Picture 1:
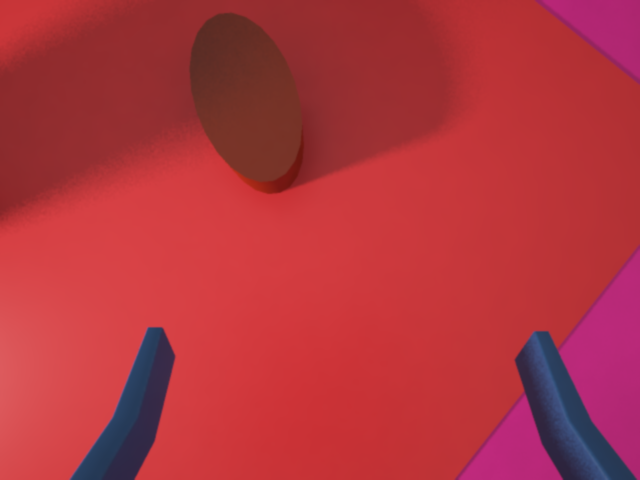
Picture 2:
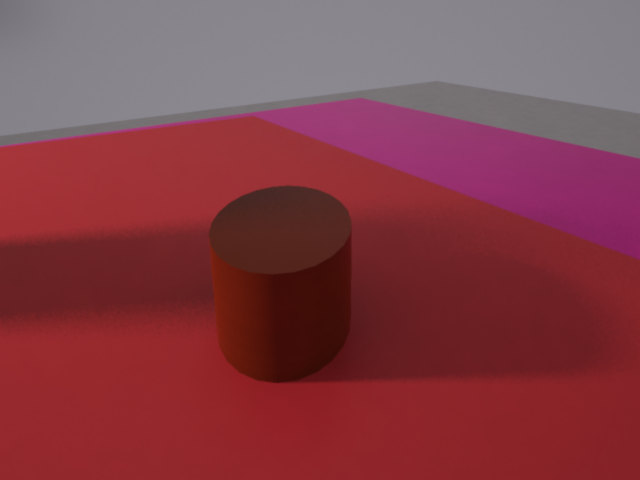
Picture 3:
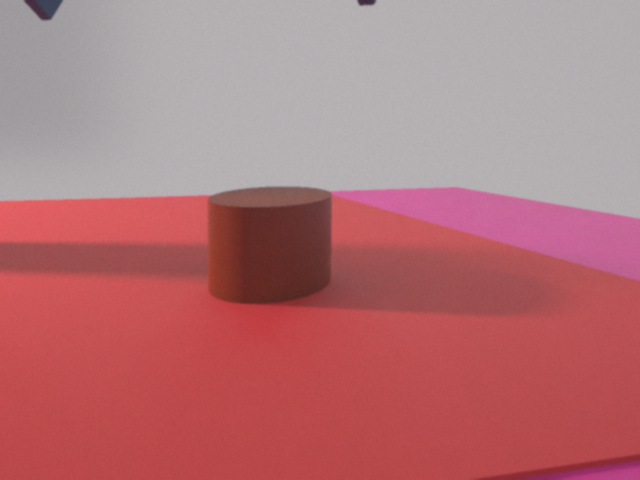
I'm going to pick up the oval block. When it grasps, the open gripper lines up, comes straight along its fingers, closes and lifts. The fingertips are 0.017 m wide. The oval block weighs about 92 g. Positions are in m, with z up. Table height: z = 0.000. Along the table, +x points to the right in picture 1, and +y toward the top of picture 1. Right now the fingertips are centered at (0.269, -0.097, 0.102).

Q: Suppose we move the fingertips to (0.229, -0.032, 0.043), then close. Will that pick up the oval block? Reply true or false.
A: false

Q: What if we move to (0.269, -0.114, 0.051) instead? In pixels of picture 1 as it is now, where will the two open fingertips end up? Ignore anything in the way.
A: (209, 361) and (466, 364)

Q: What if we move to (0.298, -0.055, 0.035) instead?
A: (285, 219) and (516, 222)
